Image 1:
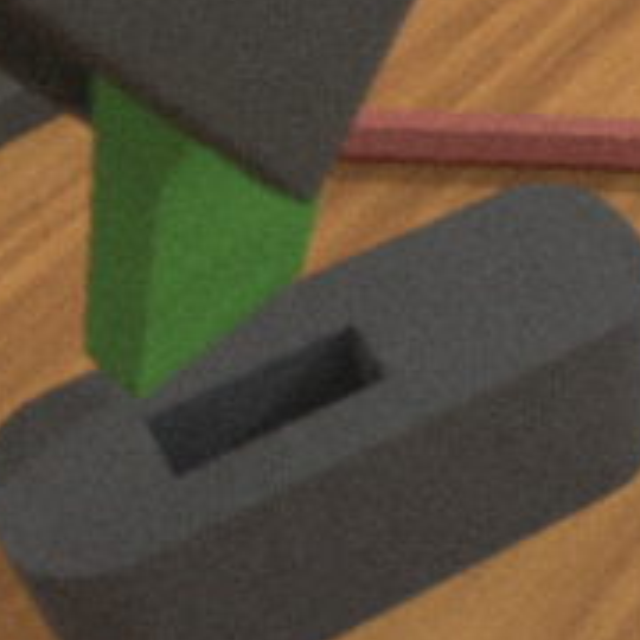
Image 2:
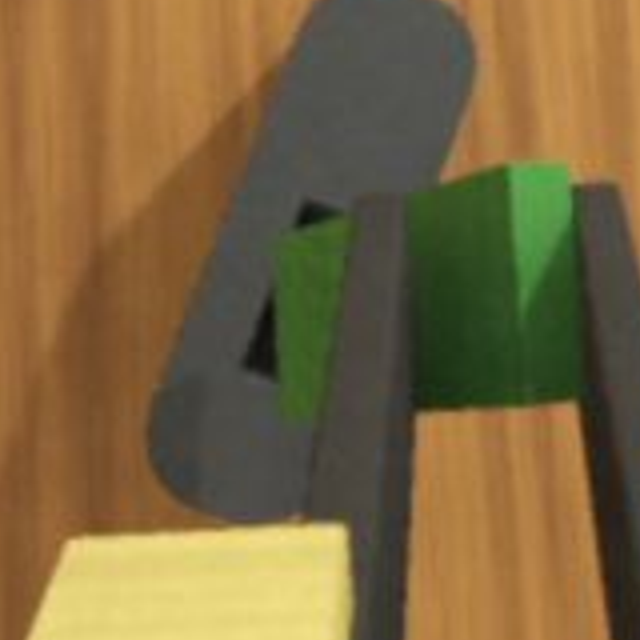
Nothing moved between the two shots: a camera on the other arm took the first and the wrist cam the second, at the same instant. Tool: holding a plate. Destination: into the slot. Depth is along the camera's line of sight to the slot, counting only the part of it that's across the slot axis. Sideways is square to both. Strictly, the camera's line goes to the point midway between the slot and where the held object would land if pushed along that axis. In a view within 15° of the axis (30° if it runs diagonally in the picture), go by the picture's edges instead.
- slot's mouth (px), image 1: (264, 396)
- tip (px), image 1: (196, 312)
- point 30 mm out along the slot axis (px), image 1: (190, 169)
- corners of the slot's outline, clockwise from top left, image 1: (142, 417), (349, 322), (385, 376), (173, 476)
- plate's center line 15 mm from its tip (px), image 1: (211, 214)
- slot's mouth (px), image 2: (303, 296)
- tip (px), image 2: (301, 327)
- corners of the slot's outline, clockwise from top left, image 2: (304, 200), (366, 223), (303, 394), (239, 372)
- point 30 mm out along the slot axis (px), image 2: (326, 301)
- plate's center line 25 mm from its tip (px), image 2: (406, 307)
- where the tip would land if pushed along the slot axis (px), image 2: (293, 322)
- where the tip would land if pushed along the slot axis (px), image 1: (231, 410)
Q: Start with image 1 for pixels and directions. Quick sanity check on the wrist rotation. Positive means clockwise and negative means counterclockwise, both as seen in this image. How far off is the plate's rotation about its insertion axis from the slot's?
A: -22°
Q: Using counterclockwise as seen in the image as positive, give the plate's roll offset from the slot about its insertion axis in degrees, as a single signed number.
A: 22
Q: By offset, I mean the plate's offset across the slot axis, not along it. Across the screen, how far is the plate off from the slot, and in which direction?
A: 3.4 mm to the left
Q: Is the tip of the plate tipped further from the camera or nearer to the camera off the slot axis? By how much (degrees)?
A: 15° further
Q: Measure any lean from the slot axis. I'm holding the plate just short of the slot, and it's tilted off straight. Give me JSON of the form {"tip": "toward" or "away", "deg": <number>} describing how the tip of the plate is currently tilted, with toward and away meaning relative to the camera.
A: {"tip": "away", "deg": 15}
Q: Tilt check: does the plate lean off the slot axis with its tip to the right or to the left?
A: left
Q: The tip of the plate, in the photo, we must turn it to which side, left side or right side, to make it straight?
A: right
